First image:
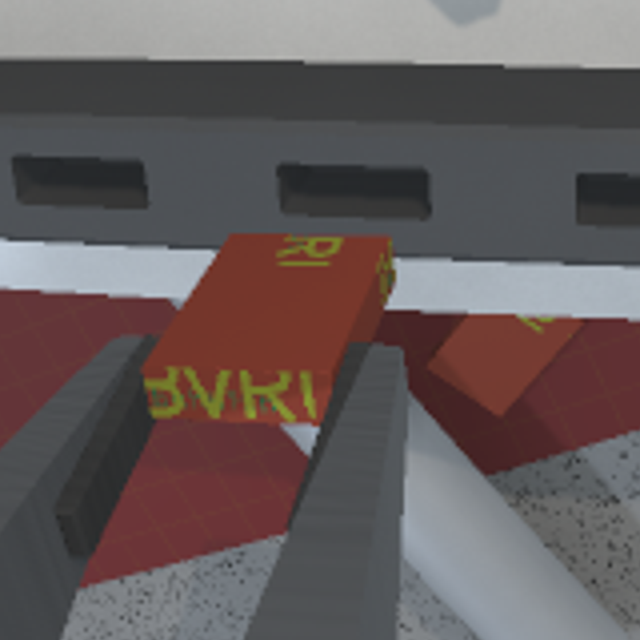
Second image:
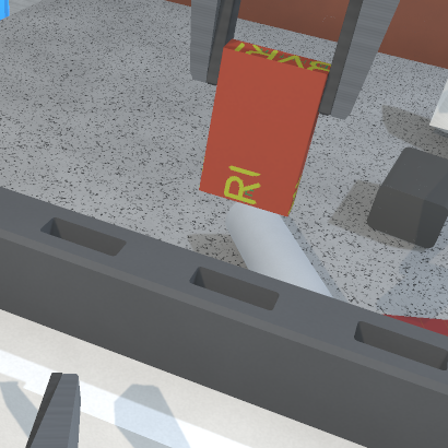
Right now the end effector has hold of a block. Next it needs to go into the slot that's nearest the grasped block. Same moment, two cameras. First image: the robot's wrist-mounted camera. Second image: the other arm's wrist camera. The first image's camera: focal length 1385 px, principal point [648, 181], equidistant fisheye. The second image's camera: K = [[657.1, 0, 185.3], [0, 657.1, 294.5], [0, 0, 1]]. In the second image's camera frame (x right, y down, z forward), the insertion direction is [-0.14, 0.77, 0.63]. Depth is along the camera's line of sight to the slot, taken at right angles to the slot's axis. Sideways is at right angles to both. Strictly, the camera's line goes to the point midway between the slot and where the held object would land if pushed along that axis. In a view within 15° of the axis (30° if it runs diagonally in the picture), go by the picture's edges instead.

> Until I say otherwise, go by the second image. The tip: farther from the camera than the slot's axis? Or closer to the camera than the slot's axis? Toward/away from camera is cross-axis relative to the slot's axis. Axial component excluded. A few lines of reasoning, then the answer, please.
The second image: tip at [246, 197], slot at [234, 287]
The first image: tip at [312, 258], slot at [353, 192]
Let g be the gap along the axis, d the offset away from the second image's camera, and s the offset to the right in the second image
s ≈ -2.0 mm
In the second image it looks 19.9 mm out along the axis: 0.79 g + 0.61 d = 19.9
In the first image it looks -0.6 mm across the axis (right is positive): 0.64 d - 0.77 s = -0.6
Solving: g = 27.8 mm, d = -3.3 mm
=> closer
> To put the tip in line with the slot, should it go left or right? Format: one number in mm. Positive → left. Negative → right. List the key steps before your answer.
Tip at [246, 197], slot at [234, 287]
Gap along the axis ≈ 27.6 mm
Pushed straight in, it lands at [224, 294]
Its miss has a component of 8.2 px left
Scale that way ≈ 4.07 px/mm
Offset = 8.2 / 4.07 = 2.0 mm
=> -2.0
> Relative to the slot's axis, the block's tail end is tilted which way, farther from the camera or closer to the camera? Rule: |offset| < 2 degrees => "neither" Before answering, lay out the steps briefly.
If it were straight, the block would be seen about 60° from end-on
It's seen about 60° from end-on
Its tail end leans 60 - 60 = 0°
=> neither
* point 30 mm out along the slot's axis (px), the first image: [298, 294]
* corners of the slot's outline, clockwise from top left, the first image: [275, 163], [429, 167], [431, 220], [280, 215]
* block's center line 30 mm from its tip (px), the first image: [240, 391]
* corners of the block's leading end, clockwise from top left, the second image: [207, 178], [293, 203], [287, 217], [198, 190]
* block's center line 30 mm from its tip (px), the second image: [277, 60]
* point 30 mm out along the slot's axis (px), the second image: [259, 182]
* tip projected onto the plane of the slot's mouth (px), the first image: [361, 167]
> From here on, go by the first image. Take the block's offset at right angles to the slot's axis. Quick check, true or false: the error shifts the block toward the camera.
True
